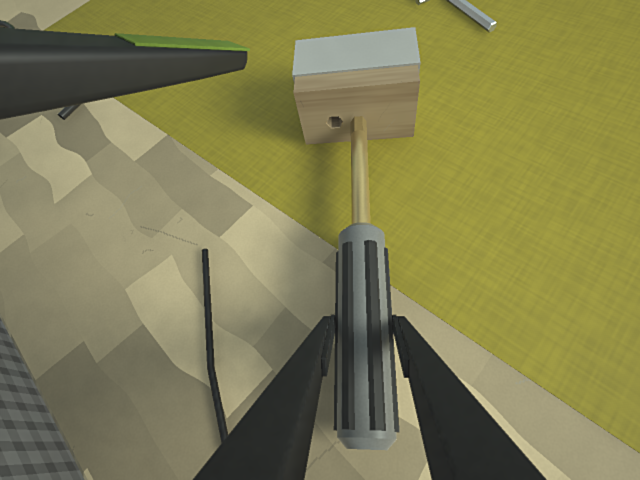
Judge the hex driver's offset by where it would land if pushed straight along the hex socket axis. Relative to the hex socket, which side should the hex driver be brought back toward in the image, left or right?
Left

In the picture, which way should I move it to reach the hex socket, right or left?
left

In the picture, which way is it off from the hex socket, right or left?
right
